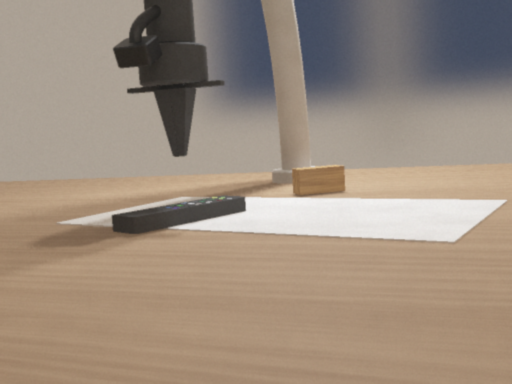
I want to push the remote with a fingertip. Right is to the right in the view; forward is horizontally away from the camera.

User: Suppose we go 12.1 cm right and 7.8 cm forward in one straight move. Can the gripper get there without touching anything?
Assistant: Yes.
